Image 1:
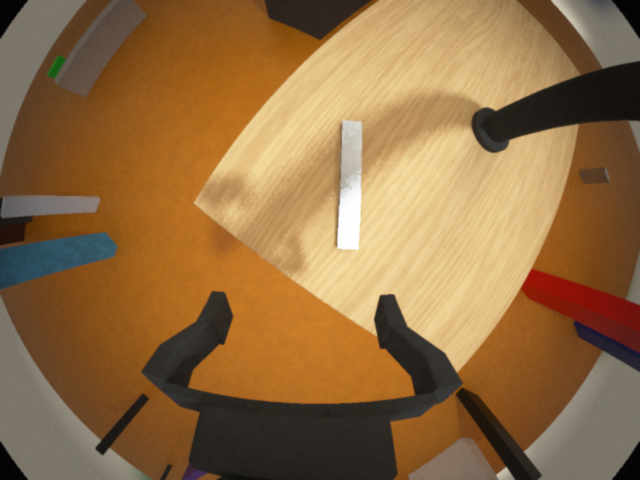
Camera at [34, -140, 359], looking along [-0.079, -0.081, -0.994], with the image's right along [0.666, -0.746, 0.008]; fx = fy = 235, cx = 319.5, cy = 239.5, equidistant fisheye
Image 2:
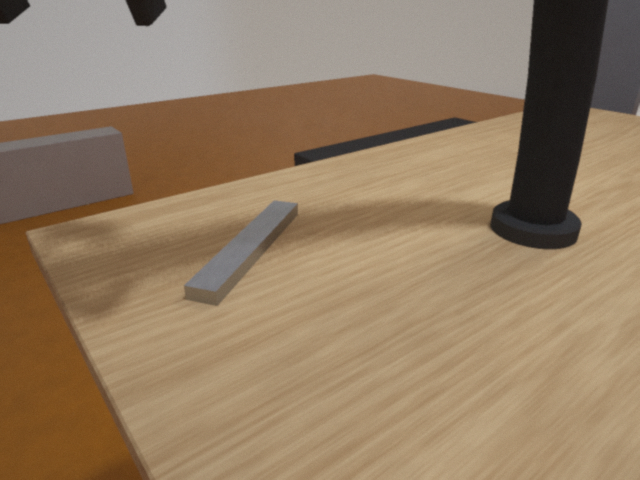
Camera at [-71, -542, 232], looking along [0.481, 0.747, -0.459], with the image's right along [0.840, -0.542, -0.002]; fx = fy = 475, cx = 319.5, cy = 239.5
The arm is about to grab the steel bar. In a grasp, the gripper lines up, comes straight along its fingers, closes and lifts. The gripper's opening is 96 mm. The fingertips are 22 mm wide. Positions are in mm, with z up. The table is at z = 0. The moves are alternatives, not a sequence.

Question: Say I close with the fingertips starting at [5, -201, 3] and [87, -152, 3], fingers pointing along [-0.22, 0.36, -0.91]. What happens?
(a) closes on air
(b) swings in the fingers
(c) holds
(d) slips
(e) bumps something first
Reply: e

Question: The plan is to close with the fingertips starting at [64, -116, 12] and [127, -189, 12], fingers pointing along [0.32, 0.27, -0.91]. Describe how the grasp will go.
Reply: It's held firmly, and lifts cleanly.

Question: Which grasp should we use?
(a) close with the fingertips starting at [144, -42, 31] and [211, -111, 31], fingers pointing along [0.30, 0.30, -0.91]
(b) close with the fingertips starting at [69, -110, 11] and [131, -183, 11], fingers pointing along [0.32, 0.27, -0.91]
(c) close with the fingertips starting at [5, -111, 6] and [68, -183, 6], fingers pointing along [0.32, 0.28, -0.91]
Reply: (b)

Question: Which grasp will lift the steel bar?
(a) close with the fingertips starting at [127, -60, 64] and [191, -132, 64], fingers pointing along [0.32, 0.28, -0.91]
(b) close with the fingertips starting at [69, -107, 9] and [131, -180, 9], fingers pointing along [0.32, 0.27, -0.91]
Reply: (b)

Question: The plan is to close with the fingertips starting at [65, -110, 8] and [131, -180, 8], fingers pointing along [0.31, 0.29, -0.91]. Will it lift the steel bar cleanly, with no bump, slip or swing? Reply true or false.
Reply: true
